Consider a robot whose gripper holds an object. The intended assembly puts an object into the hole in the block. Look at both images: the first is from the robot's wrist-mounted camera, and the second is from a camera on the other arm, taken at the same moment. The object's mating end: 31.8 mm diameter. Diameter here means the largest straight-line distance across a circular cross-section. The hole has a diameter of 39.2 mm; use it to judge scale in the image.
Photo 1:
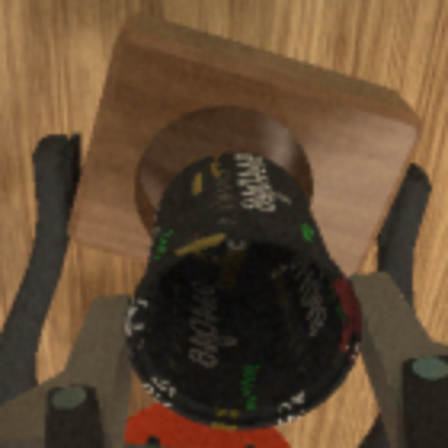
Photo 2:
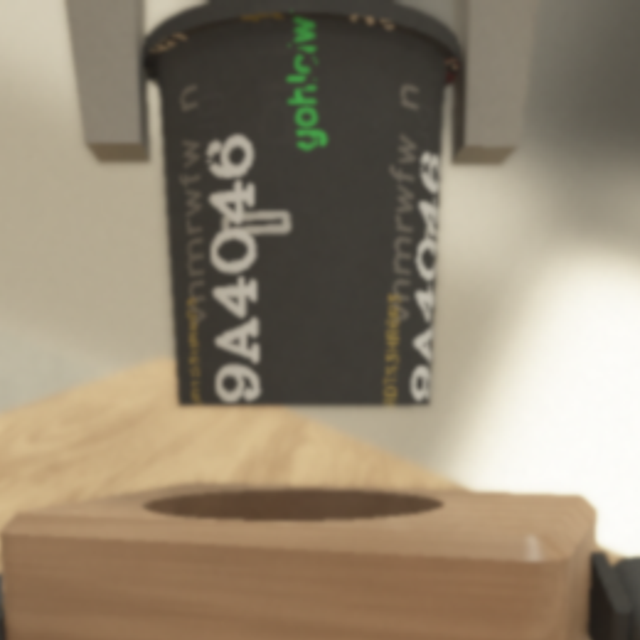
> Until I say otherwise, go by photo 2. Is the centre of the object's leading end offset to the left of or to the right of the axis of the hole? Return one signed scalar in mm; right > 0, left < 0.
1
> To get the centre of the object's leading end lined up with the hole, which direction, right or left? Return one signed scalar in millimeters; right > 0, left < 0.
-1
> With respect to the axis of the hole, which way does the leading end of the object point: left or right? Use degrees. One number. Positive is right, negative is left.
0
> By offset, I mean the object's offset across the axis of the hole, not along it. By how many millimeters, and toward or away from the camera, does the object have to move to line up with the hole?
2 mm away from the camera.
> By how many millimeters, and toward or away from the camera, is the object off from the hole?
2 mm toward the camera.
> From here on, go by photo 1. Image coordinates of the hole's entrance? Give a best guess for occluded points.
(223, 192)
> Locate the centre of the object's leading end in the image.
(232, 225)
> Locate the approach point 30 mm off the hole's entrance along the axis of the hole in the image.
(228, 257)
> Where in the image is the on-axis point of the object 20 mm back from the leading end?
(237, 273)
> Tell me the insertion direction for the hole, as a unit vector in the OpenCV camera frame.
[0.01, -0.43, 0.90]
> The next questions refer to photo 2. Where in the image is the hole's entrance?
(293, 502)
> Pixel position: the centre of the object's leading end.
(304, 406)
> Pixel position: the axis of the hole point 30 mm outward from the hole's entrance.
(291, 263)
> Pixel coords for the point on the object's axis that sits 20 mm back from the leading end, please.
(303, 240)
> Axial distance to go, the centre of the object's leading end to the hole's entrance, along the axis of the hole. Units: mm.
12 mm
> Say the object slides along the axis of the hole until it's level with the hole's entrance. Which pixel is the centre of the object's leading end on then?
(304, 504)
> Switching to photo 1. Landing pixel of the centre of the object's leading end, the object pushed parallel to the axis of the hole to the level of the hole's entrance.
(230, 200)
